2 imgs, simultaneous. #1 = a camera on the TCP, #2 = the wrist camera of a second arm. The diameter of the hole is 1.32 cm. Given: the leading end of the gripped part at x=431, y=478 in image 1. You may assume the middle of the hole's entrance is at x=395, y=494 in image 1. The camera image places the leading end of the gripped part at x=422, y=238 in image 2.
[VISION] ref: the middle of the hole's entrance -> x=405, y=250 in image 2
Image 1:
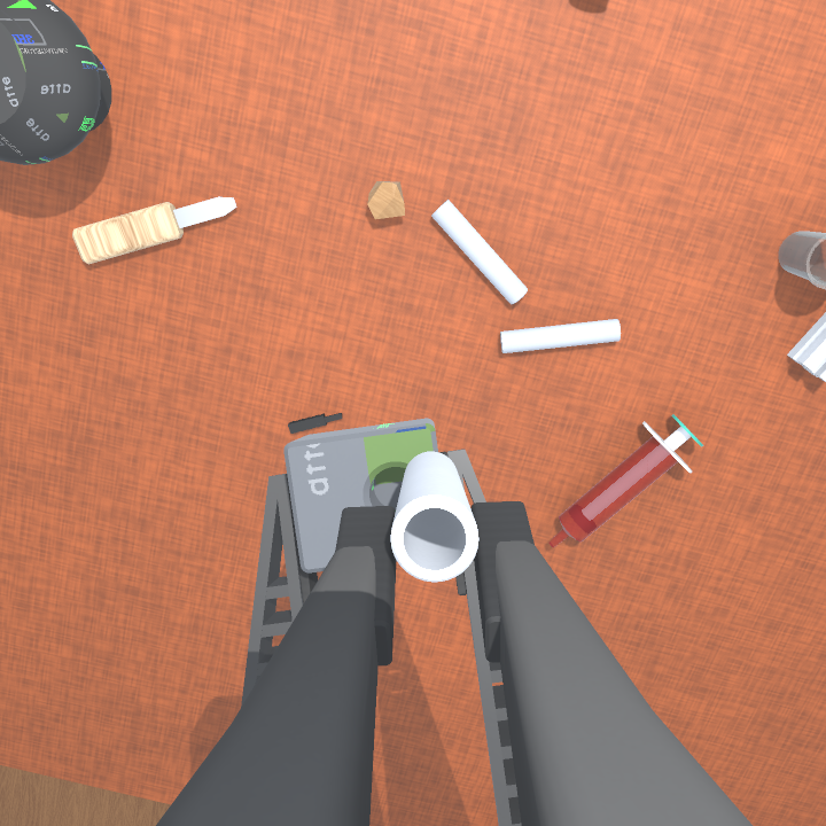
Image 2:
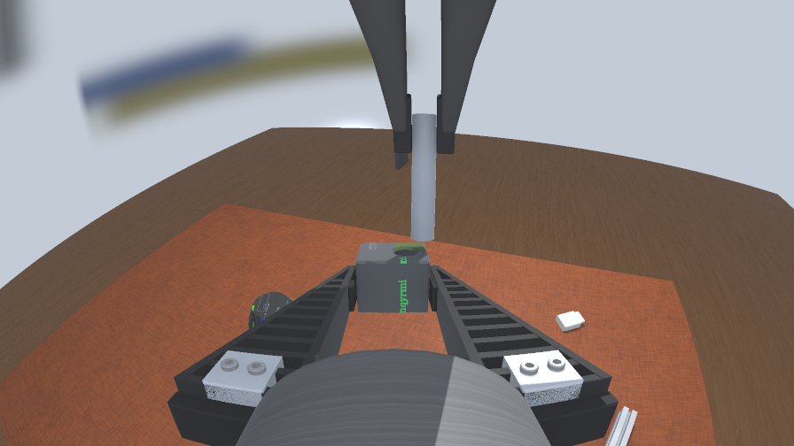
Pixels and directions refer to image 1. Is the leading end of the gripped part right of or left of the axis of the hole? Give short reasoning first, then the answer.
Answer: Tip at x=431, y=478, hole at x=395, y=494
Gap along the axis ≈ 6.1 mm
Pushed straight in, it lands at x=431, y=475
Its miss has a component of 35.2 px right
Scale that way ≈ 4.11 px/mm
Offset = 35.2 / 4.11 = 8.6 mm
Answer: Right
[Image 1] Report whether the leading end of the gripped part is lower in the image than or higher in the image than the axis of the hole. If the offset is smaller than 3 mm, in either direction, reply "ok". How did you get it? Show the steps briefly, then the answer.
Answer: Tip at x=431, y=478, hole at x=395, y=494
Gap along the axis ≈ 6.1 mm
Pushed straight in, it lands at x=431, y=475
Its miss has a component of 19.4 px up in the image
Scale that way ≈ 4.09 px/mm
Offset = 19.4 / 4.09 = 4.7 mm
Answer: Higher
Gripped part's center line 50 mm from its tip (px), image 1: x=433, y=517
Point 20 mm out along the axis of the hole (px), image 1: x=391, y=508
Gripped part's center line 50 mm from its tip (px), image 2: x=424, y=145
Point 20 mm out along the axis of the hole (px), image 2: x=406, y=214
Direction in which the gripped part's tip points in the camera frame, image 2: [0.00, 0.97, 0.25]
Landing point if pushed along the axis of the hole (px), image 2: x=422, y=248
